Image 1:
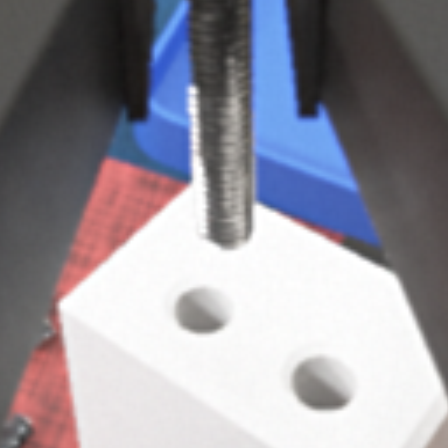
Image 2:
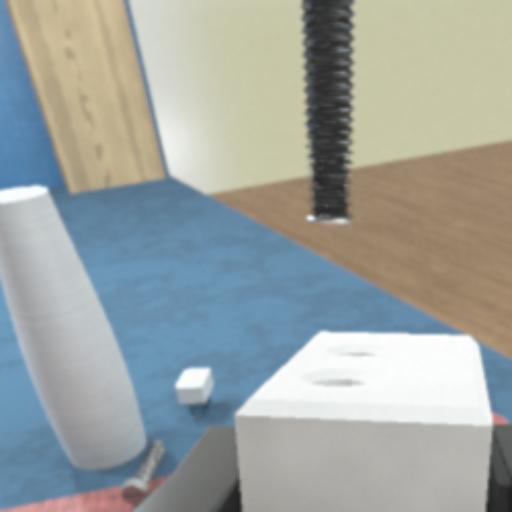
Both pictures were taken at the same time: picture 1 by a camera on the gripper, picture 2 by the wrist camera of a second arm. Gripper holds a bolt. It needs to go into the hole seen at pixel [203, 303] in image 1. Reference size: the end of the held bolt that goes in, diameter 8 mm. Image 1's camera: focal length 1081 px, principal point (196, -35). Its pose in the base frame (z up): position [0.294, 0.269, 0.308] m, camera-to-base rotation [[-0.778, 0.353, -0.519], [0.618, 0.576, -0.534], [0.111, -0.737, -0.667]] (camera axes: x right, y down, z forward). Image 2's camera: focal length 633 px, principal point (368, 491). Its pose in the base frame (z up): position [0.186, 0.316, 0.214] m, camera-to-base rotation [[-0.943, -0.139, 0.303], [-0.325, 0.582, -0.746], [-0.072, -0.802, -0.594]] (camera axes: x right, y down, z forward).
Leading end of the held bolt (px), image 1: (225, 231)
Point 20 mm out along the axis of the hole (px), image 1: (199, 205)
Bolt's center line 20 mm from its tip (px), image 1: (222, 114)
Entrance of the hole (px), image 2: (357, 350)
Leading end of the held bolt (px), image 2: (330, 222)
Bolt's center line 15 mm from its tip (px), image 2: (329, 115)
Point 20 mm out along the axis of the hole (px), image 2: (357, 234)
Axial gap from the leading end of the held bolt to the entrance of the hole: 22.1 mm
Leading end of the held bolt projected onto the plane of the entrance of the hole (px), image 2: (333, 357)
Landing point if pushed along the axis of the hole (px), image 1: (228, 341)
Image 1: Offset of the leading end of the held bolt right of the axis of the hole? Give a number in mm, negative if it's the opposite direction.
3.4
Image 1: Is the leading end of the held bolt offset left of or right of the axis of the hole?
Right
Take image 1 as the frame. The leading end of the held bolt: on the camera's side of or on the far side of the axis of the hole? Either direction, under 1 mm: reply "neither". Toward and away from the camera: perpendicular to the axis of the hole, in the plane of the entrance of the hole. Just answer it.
Camera's side
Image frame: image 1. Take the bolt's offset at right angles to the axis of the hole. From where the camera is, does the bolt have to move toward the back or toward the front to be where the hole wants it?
back
